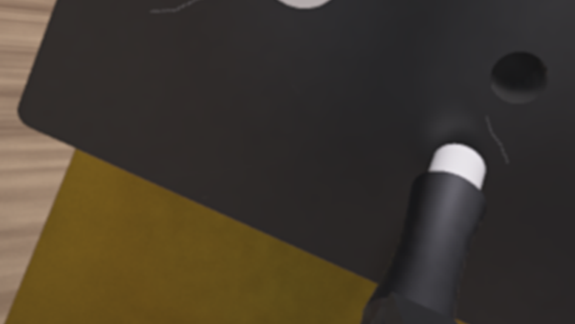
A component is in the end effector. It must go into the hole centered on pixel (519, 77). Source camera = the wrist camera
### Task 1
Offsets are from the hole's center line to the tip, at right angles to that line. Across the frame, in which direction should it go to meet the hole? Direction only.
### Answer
right
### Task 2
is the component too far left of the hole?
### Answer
yes
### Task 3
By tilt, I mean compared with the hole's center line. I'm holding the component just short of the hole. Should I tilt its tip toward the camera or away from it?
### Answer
Away from the camera.
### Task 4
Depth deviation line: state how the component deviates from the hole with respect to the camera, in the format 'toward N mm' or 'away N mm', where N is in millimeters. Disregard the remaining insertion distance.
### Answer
away 11.3 mm
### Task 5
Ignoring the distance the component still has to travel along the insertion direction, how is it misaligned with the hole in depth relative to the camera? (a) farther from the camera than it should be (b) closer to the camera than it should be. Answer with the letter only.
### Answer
a
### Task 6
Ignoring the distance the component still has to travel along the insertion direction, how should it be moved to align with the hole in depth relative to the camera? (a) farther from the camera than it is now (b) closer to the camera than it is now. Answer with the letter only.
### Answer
b
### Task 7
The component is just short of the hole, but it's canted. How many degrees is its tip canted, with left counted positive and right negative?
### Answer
-17.4°
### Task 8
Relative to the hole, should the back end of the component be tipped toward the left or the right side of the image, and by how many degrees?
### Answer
Toward the right side, 17.4 degrees
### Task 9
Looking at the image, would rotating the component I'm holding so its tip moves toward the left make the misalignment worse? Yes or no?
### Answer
No
